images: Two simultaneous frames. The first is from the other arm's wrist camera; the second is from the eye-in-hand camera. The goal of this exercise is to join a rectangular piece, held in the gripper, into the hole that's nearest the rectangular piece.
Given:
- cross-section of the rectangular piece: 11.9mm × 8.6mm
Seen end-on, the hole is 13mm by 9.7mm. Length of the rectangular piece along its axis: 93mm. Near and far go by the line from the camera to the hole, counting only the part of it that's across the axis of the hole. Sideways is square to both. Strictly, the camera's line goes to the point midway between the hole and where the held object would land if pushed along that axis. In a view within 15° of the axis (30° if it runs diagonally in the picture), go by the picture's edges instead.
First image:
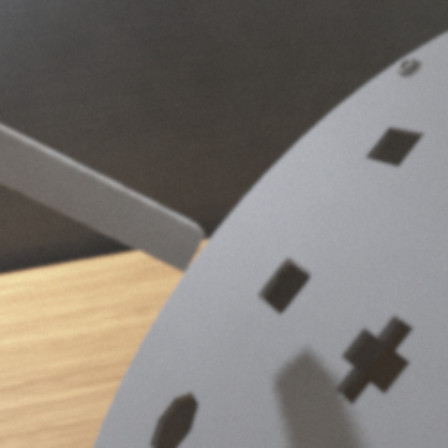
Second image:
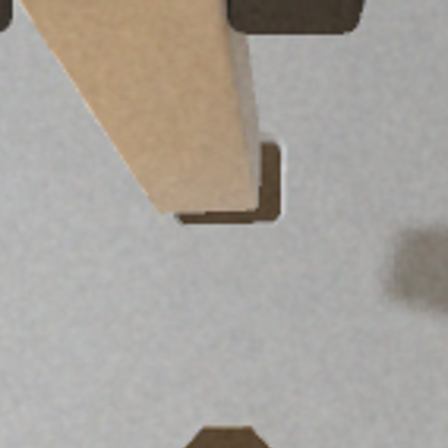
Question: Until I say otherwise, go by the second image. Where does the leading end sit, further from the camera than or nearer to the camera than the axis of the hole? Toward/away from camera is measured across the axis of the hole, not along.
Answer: Nearer

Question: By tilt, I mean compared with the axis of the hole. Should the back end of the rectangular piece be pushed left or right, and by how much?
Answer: Right, 3°

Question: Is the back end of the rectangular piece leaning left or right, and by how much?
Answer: Left, 3°

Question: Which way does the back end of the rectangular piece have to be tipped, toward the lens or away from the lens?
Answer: Away from the lens

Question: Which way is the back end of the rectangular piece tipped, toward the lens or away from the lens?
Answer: Toward the lens

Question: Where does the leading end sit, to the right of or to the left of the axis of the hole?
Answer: Left
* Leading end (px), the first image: [190, 247]
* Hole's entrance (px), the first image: [283, 285]
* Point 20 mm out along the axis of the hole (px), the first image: [210, 228]
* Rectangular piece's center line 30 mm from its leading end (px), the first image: [52, 178]
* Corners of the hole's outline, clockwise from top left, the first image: [286, 258], [310, 275], [279, 314], [258, 295]
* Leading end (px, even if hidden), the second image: [206, 170]
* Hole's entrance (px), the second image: [229, 180]
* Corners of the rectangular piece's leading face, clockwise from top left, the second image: [158, 133], [255, 129], [255, 206], [158, 209]
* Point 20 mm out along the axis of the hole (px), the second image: [232, 117]
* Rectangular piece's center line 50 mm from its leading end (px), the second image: [169, 66]
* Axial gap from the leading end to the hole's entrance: 19.7 mm
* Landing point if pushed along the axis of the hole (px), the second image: [206, 226]
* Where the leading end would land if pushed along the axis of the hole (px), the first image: [262, 302]

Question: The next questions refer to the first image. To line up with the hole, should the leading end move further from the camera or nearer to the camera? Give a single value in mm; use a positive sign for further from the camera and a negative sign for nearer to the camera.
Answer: -3.0

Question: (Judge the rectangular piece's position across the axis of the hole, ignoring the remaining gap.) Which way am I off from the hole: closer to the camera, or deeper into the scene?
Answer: Deeper into the scene.
